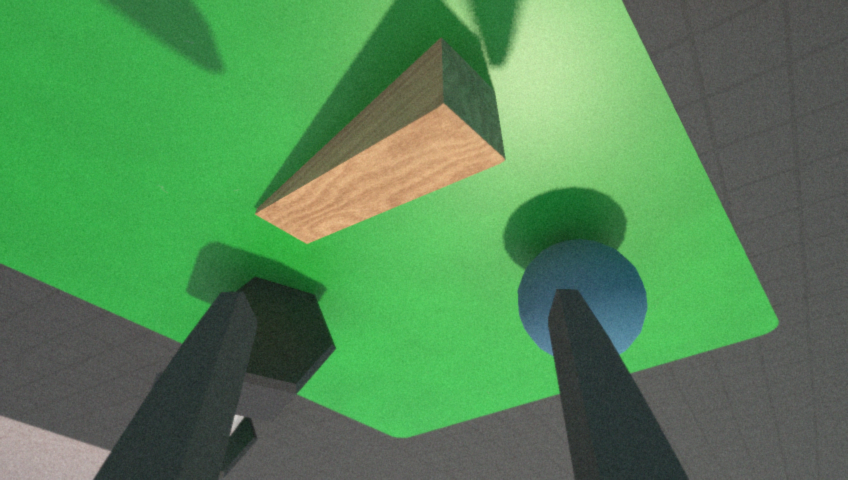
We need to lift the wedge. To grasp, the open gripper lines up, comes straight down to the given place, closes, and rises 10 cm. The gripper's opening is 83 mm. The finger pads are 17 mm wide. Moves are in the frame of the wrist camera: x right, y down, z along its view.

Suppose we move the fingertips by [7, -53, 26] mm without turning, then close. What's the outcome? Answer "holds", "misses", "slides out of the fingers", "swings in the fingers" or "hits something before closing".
holds

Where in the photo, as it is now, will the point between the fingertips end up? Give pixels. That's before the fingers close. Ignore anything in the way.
[424, 133]

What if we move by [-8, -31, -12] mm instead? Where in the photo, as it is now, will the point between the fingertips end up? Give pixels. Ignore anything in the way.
[365, 185]

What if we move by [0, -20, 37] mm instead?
[405, 233]

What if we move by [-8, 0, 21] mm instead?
[377, 296]

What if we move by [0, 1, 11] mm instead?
[403, 304]

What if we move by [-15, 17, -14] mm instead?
[335, 379]

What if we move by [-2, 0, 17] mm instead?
[396, 297]

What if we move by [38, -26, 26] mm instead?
[521, 215]

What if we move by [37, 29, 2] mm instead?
[533, 409]
